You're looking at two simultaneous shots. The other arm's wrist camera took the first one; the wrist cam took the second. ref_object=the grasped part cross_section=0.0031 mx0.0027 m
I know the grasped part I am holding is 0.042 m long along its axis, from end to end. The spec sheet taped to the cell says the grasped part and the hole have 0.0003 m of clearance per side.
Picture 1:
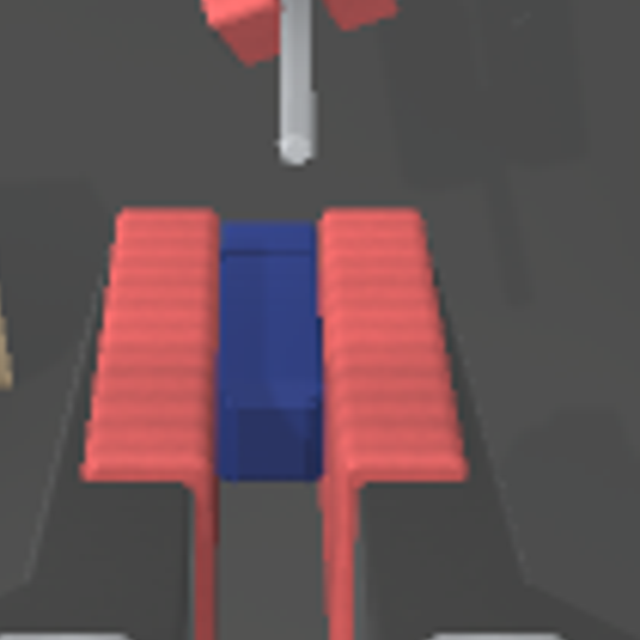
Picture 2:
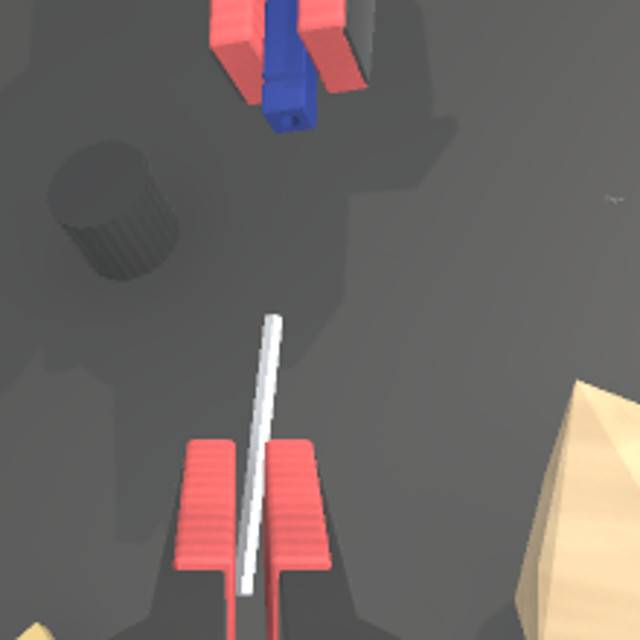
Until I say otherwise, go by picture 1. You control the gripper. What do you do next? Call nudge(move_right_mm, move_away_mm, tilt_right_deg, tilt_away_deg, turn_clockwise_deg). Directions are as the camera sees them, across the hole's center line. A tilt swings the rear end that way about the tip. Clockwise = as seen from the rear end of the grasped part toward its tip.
nudge(-2.5, -4.4, -2, 9, -18)
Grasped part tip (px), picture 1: x=295, y=151
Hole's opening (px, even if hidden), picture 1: x=268, y=264
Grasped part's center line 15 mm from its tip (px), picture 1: x=296, y=64
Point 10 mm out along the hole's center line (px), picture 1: x=267, y=204
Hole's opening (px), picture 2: x=288, y=121
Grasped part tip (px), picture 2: x=273, y=317
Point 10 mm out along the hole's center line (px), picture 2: x=286, y=182
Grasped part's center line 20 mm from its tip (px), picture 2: x=259, y=442
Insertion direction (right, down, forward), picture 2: [0.04, -0.98, 0.17]
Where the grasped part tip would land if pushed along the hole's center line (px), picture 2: x=280, y=136
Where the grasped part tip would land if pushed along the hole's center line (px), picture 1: x=304, y=316
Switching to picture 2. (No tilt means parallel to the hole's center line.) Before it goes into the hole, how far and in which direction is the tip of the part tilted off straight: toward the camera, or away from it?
8° away from the camera
